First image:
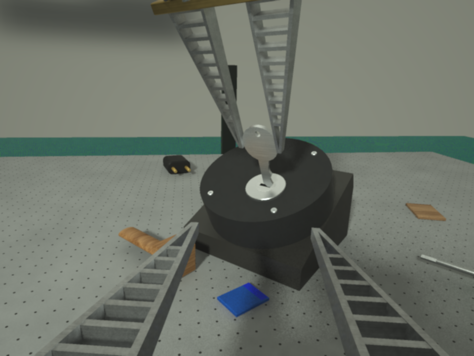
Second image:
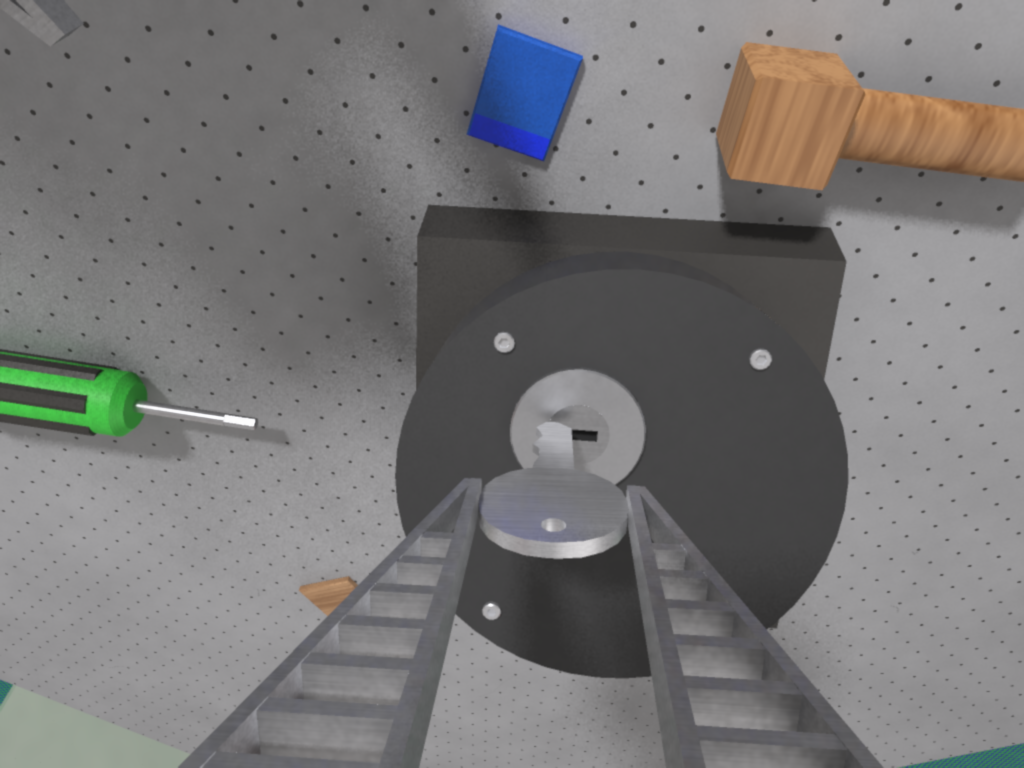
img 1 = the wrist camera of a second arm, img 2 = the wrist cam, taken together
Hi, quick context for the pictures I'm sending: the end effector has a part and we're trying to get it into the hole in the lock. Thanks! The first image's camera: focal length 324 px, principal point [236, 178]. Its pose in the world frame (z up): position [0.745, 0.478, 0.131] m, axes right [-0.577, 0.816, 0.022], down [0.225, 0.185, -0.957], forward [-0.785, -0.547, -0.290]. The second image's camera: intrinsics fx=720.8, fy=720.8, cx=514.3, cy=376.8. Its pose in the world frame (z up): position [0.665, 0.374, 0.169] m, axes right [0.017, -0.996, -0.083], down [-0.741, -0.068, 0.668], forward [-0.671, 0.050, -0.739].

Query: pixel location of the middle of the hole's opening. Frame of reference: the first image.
[265, 185]

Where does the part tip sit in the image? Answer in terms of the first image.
[269, 186]

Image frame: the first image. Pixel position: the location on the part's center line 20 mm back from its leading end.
[264, 162]

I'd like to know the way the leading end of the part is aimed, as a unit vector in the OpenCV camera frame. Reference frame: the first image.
[0.22, 0.80, 0.55]

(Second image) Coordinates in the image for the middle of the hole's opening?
[577, 435]

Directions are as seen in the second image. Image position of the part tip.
[551, 426]

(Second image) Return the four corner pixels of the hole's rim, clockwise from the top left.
[557, 428], [598, 431], [597, 441], [557, 438]

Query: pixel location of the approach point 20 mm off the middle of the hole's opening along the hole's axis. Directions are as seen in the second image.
[578, 473]

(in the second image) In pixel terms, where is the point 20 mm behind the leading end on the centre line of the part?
[552, 468]

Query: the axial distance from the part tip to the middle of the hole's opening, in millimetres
3 mm

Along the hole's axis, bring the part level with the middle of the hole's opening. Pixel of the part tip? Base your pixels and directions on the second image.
[552, 420]

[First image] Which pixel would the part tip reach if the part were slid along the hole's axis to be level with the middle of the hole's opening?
[270, 189]

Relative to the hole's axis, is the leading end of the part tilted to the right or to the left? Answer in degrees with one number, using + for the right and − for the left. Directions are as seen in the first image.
0

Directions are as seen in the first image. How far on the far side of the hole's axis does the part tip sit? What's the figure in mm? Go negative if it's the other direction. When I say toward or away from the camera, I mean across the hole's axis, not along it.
-6

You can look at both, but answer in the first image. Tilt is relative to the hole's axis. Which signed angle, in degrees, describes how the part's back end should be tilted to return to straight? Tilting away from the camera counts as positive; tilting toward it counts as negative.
-3°

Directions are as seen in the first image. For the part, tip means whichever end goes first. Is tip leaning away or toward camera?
toward

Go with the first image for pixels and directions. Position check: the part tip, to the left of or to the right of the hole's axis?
Right

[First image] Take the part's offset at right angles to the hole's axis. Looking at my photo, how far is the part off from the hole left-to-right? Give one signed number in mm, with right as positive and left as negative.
+3 mm
